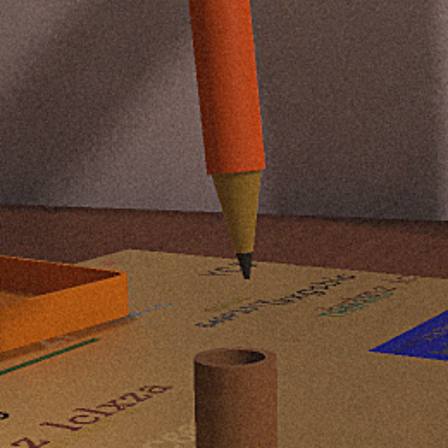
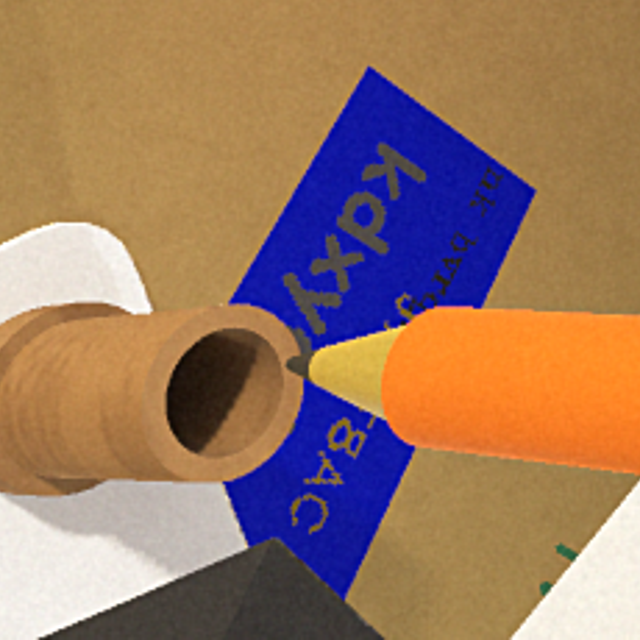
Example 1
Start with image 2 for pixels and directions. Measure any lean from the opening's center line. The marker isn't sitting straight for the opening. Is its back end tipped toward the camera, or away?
Away

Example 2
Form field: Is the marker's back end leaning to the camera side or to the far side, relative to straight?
The back end leans 5° to the far side.

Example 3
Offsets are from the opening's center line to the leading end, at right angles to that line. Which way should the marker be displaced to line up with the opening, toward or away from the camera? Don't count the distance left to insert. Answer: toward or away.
away

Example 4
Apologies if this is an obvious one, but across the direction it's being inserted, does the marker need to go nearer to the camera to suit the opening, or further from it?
further

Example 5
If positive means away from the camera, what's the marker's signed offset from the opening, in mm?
-3 mm

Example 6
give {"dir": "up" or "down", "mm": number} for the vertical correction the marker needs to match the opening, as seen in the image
{"dir": "down", "mm": 2}

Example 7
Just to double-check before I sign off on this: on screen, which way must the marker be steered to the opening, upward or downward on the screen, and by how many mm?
Downward, 2 mm

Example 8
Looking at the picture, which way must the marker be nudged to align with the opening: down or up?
Down

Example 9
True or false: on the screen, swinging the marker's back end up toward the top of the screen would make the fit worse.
False

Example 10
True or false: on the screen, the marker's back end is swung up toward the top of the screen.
False
